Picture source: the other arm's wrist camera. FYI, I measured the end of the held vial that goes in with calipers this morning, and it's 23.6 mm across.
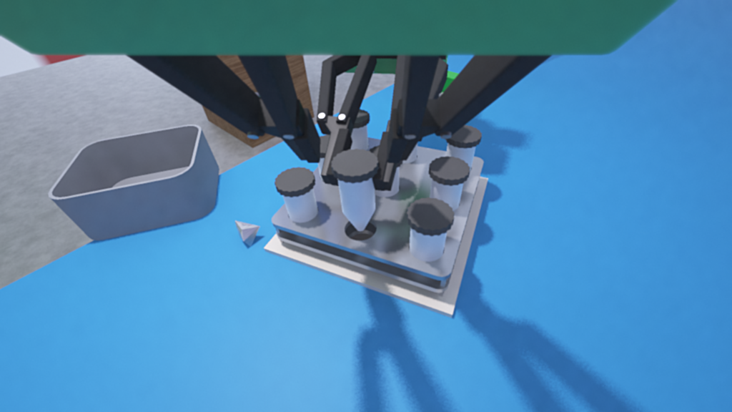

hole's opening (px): (360, 228)
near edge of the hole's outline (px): (361, 240)
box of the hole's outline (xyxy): [344, 217, 376, 240]
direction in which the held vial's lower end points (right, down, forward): [0.05, 0.73, 0.68]
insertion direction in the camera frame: [0.06, 0.73, 0.68]
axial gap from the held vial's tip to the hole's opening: 0.2 mm
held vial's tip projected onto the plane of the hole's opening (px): (360, 228)
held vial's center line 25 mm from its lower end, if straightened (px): (358, 204)

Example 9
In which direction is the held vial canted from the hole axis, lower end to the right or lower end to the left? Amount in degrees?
0 degrees

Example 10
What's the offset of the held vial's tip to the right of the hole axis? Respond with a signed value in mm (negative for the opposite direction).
0.1

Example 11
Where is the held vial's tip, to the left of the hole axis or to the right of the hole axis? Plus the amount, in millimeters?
0.1 mm right
